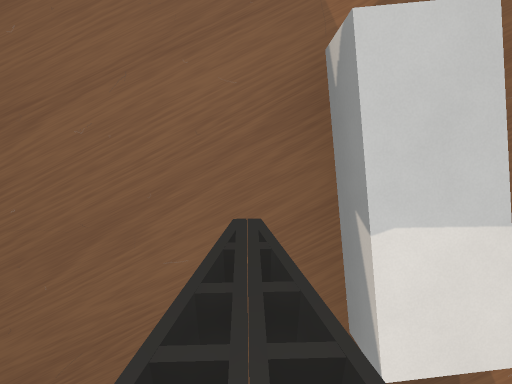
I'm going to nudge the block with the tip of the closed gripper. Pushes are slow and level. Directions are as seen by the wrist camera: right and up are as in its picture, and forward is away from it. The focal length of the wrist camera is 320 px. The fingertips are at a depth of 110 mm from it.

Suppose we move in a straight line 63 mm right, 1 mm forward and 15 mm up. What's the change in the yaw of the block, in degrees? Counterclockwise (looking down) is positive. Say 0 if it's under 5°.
0

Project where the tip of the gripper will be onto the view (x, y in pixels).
[427, 195]

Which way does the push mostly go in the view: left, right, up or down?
right

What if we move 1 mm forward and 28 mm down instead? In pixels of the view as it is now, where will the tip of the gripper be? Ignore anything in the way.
[247, 318]

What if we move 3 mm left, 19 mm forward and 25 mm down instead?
[240, 292]
